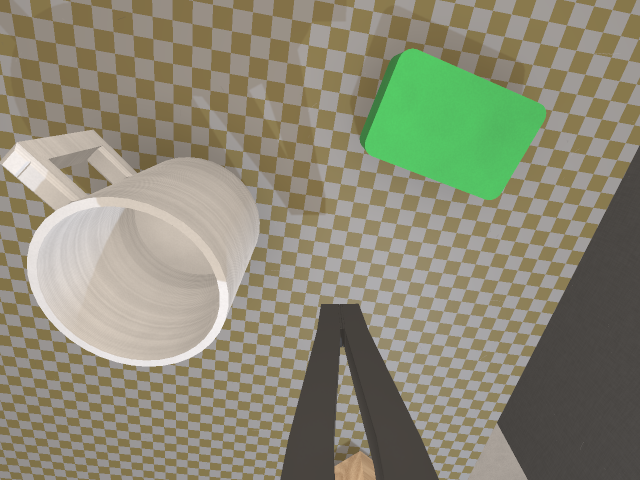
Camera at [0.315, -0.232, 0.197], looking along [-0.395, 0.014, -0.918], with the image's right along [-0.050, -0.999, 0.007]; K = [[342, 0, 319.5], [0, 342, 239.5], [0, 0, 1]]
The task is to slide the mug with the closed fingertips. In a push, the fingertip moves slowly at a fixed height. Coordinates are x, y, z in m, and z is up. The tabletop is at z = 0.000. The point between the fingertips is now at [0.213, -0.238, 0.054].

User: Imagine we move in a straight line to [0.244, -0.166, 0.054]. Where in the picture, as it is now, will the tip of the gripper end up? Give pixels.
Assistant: [184, 266]

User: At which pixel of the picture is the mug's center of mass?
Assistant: [166, 235]

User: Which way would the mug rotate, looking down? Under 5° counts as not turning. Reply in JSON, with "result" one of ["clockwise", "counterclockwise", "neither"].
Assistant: {"result": "neither"}
